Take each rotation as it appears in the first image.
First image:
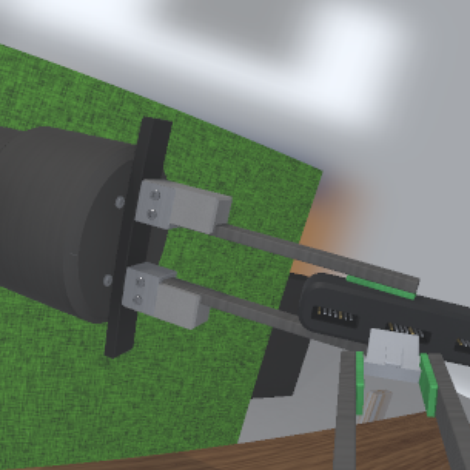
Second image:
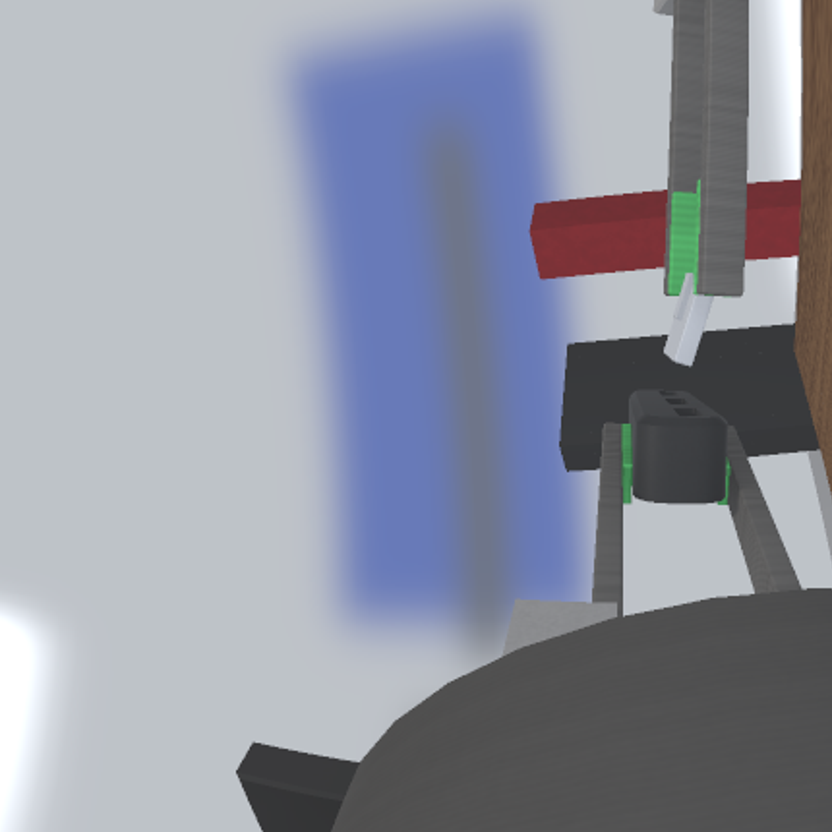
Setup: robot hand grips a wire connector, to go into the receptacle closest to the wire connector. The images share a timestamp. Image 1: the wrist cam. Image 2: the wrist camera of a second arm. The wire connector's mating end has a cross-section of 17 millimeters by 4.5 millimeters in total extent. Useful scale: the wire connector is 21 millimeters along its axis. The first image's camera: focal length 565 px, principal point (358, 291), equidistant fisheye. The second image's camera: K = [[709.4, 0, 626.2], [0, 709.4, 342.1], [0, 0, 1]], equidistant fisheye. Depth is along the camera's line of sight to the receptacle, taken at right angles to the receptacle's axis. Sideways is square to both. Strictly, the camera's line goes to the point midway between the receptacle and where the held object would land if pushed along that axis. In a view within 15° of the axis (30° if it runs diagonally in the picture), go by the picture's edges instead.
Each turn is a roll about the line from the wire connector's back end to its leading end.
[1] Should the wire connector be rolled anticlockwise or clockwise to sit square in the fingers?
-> Anticlockwise
